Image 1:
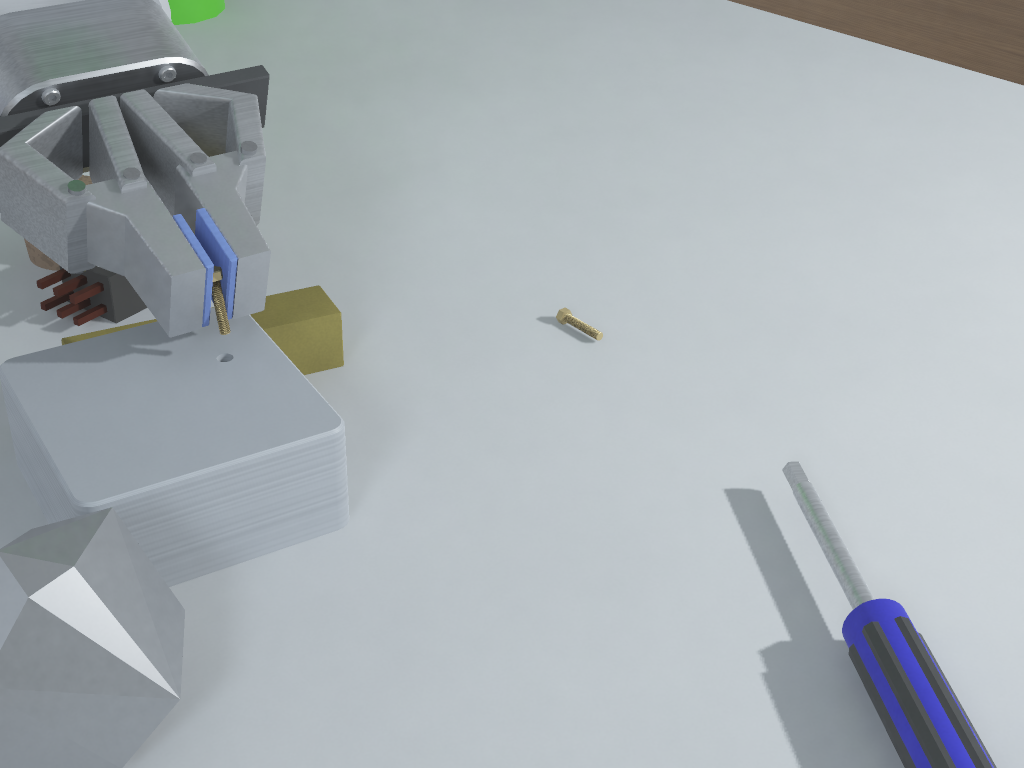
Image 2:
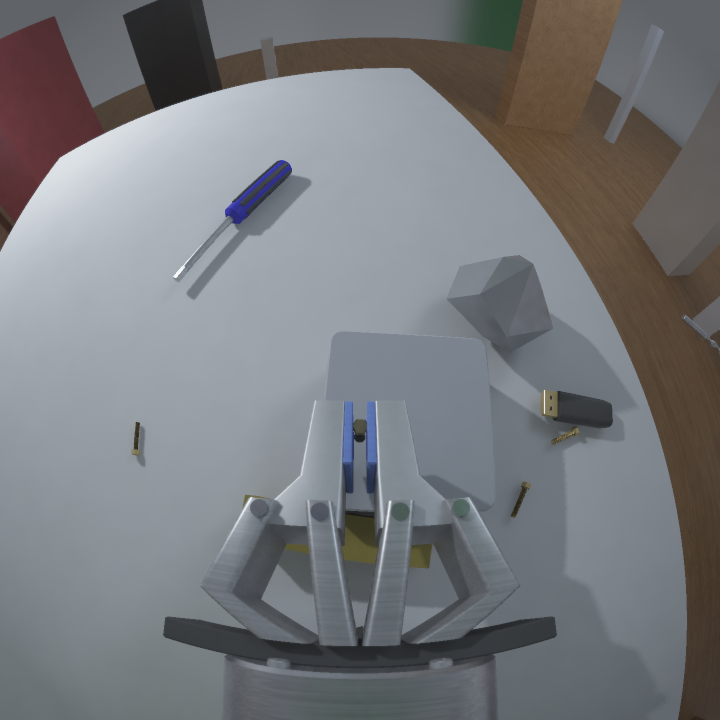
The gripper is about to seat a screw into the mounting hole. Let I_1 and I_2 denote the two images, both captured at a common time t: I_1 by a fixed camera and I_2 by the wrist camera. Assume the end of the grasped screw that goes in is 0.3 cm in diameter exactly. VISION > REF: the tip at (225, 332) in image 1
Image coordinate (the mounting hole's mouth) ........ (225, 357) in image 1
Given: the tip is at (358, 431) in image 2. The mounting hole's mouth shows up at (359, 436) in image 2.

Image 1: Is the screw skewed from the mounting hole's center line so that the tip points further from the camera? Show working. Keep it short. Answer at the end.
Tip at (225, 332)
10 mm back along its center line: (218, 298)
If it were straight, that would be at (222, 300)
The difference has a component of 1.9 px further from the camera
At about 1.81 px/mm, that's 1.9 / 1.81 = 1.0 mm
Its back end leans asin(1.0 / 10) = 6° that way, so its tip points nearer to the camera
Answer: No
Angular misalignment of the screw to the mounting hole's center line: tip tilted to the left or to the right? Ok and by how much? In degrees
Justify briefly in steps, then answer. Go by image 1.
Tip at (225, 332)
10 mm back along its center line: (218, 298)
If it were straight, that would be at (222, 300)
The difference has a component of 3.5 px to the left
At about 3.84 px/mm, that's 3.5 / 3.84 = 0.9 mm
Its back end leans asin(0.9 / 10) = 5° that way, so its tip points to the right
Answer: 5° right
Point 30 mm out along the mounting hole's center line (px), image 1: (215, 259)
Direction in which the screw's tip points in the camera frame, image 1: [0.09, 0.88, 0.46]
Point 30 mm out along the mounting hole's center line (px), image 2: (359, 417)
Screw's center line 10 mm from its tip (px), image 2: (359, 428)
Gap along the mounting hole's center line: 8.0 mm
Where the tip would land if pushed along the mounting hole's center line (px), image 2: (358, 435)
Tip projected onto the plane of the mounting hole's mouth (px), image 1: (227, 358)
